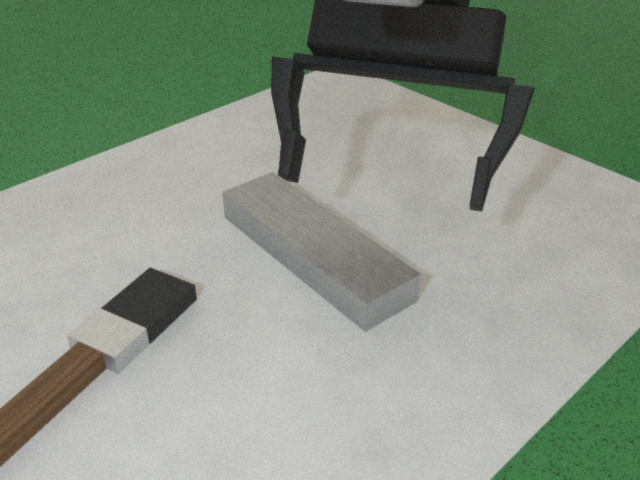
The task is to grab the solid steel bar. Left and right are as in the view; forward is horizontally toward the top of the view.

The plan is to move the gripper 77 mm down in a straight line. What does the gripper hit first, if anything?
The solid steel bar
